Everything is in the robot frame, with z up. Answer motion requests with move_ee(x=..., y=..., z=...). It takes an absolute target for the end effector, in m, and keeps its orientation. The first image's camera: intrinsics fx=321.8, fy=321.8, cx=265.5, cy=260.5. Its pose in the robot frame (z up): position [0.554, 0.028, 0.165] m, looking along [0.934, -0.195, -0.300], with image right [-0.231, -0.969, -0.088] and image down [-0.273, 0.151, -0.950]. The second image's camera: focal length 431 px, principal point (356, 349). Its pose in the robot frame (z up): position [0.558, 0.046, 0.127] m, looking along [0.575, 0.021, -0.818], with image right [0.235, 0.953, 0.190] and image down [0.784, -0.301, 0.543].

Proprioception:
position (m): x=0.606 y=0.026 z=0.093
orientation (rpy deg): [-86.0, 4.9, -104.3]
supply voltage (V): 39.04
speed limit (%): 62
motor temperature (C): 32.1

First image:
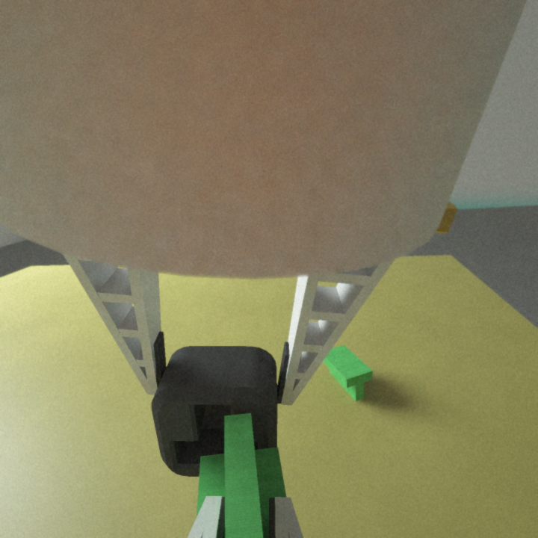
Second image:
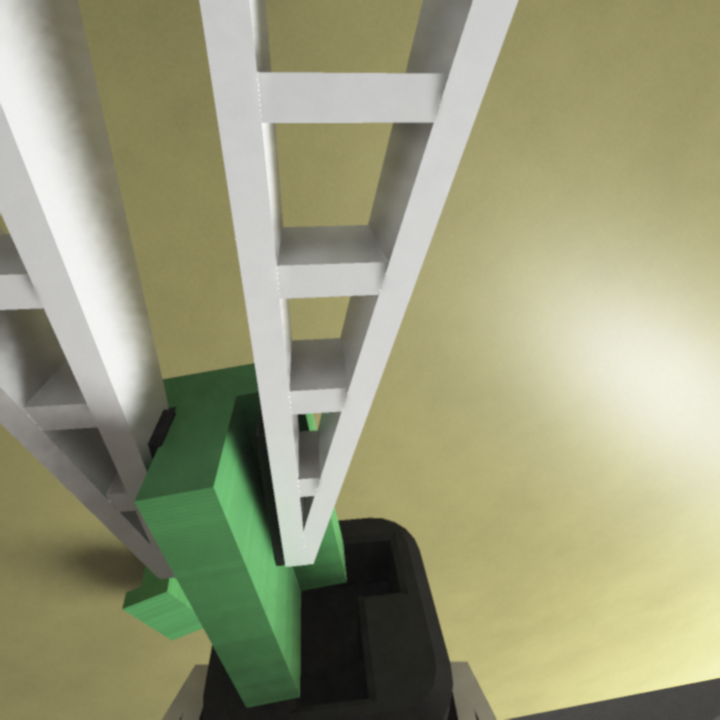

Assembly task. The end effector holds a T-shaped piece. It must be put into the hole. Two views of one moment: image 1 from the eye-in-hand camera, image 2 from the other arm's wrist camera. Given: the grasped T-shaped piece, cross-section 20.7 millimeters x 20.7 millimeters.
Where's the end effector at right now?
x=0.606 y=0.026 z=0.093
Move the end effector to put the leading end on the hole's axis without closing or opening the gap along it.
move_ee(x=0.608, y=0.033, z=0.091)
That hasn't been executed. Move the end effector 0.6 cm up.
move_ee(x=0.606, y=0.026, z=0.099)
